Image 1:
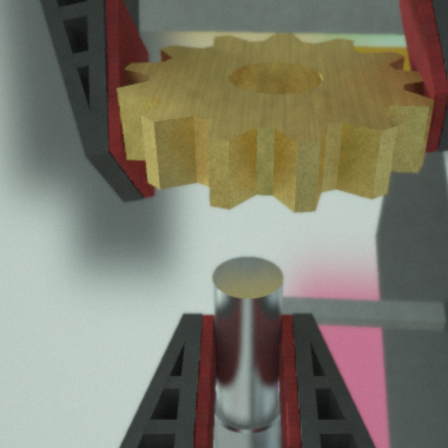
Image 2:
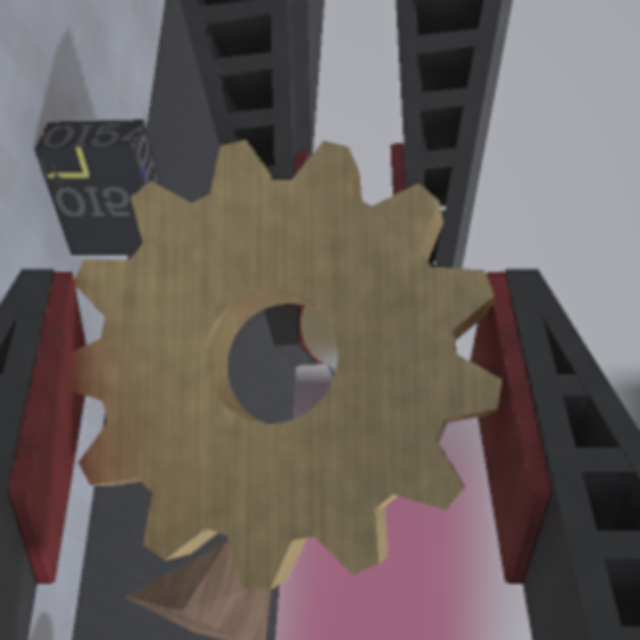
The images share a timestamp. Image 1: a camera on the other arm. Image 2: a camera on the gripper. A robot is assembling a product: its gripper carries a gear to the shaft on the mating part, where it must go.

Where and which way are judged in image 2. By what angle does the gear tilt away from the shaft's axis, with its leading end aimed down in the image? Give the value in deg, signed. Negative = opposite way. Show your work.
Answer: Leading end at (287, 364)
10 mm back along its center line: (271, 356)
If it were straight, that would be at (271, 355)
The difference has a component of 1.5 px down in the image
At about 8.6 px/mm, that's 1.5 / 8.6 = 0.2 mm
Its tail end leans asin(0.2 / 10) = 1° that way, so its leading end points up in the image
So: -1

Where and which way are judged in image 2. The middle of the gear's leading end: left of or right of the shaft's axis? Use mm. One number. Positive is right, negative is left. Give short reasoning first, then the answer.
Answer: Leading end at (287, 364), shaft at (346, 323)
Gap along the axis ≈ 23.7 mm
Pushed straight on, it lands at (318, 383)
Its miss has a component of 28.7 px left
Scale that way ≈ 6.78 px/mm
Offset = 28.7 / 6.78 = 4.2 mm
So: -4.2

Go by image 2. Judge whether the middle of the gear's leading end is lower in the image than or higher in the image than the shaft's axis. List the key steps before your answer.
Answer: Leading end at (287, 364), shaft at (346, 323)
Gap along the axis ≈ 23.7 mm
Pushed straight on, it lands at (318, 383)
Its miss has a component of 59.4 px down in the image
Scale that way ≈ 6.8 px/mm
Offset = 59.4 / 6.8 = 8.7 mm
So: lower

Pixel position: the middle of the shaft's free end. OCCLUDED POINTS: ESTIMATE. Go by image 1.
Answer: (247, 276)

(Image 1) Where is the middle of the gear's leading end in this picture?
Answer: (274, 139)

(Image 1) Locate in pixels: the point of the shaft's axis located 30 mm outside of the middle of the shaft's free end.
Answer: (248, 124)

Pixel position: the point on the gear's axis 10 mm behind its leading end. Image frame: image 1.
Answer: (275, 81)

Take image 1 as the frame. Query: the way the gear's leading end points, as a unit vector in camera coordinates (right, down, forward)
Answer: [0.00, 0.78, 0.63]

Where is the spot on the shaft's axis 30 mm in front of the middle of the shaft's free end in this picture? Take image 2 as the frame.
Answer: (312, 285)

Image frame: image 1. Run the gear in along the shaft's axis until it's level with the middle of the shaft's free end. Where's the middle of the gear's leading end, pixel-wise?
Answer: (270, 251)
